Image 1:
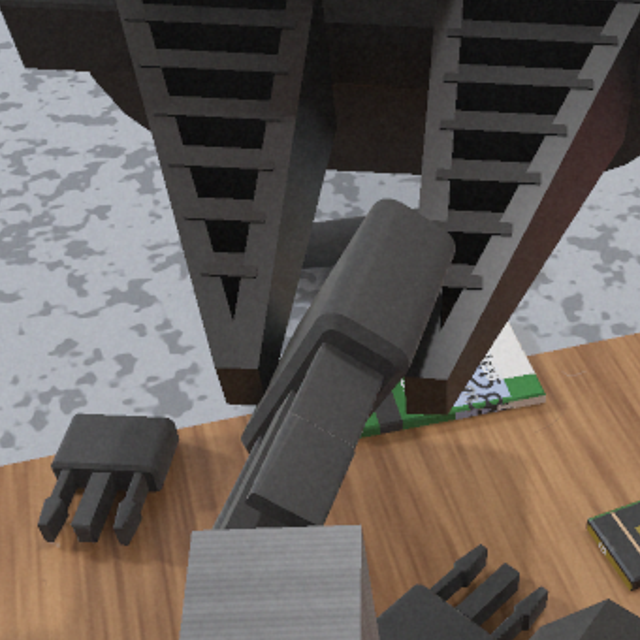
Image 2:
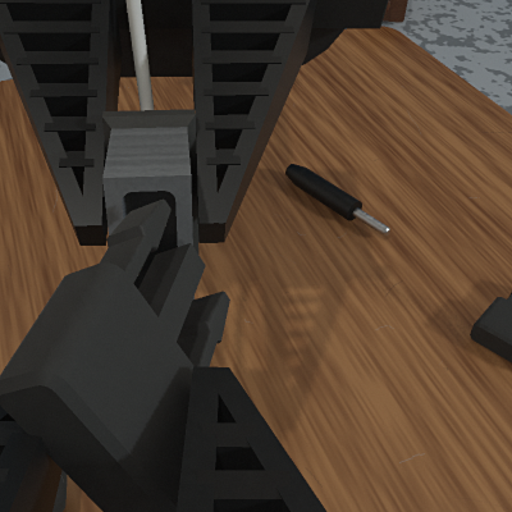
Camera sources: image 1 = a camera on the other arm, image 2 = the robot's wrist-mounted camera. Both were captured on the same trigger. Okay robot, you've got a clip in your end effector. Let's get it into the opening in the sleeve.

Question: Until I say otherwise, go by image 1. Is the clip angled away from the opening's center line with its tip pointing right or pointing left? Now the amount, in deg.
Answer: 17.3 degrees left

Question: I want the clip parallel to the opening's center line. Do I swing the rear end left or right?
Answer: left

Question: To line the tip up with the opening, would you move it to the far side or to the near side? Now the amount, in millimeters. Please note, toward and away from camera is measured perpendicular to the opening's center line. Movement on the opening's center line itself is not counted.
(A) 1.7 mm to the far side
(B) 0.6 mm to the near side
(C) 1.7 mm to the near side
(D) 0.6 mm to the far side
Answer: A

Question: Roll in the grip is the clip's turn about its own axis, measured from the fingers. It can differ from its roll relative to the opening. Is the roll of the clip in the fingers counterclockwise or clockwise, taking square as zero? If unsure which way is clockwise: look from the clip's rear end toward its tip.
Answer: counterclockwise

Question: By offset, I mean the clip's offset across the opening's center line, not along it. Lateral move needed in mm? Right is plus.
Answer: 4.8 mm

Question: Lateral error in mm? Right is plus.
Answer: -4.8 mm

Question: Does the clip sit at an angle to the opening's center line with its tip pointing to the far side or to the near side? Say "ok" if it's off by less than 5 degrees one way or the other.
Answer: ok

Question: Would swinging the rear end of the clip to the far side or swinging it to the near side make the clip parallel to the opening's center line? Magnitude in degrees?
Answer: 1.4 degrees to the near side

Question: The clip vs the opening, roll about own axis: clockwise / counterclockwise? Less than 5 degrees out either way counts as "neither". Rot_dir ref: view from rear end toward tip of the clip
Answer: counterclockwise

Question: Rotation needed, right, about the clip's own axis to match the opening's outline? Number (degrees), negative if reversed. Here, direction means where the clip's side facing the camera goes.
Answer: -29.0
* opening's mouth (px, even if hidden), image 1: (302,609)
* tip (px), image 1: (249,557)
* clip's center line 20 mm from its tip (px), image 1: (324,392)
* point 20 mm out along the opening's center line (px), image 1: (310,423)
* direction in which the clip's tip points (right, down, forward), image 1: [-0.24, 0.78, -0.58]
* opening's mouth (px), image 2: (152,258)
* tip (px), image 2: (181,258)
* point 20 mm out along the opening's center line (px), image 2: (150,345)
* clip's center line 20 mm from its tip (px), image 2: (138,356)
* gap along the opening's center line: 4.0 mm
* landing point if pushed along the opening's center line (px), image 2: (180,243)
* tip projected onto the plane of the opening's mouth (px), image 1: (245,598)

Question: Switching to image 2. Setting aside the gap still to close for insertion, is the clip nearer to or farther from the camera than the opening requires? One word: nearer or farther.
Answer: nearer

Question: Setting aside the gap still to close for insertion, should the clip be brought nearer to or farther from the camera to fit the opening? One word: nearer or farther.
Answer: farther

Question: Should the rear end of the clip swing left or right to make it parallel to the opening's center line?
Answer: right

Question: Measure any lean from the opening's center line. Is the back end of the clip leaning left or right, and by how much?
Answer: Left, 16.6°
